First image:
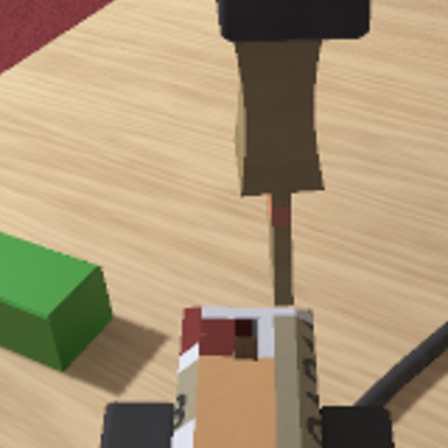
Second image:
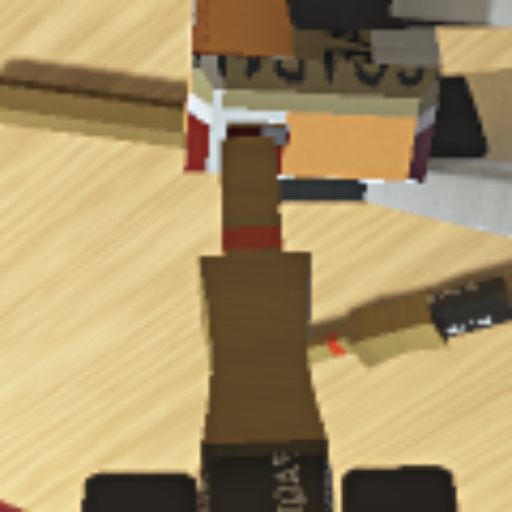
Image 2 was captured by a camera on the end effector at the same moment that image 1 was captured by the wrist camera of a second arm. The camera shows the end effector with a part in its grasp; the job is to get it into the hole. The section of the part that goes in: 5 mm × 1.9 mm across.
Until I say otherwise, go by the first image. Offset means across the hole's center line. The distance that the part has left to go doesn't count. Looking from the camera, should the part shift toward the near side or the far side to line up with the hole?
Near side

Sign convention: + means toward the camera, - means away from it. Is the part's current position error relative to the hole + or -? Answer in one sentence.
The error is -.

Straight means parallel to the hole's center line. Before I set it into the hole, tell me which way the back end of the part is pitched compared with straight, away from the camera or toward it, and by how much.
Toward the camera by 2°

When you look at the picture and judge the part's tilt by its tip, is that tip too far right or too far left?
The tip is too far right.

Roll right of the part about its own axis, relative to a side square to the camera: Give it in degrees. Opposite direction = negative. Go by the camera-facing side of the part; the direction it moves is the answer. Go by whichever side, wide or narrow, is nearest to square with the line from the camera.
5
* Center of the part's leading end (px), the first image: x=281, y=289
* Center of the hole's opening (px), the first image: x=247, y=338
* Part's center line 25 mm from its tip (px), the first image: x=275, y=86
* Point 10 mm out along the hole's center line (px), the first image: x=247, y=262
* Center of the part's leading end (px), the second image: x=247, y=144
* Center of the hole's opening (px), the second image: x=258, y=133
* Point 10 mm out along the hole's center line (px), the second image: x=259, y=211
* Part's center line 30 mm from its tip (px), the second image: x=263, y=440
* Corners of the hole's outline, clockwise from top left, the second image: x=228, y=121, x=289, y=124, x=287, y=145, x=227, y=142
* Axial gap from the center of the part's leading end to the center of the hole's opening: 5.4 mm
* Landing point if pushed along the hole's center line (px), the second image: x=246, y=103
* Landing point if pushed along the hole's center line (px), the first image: x=280, y=330
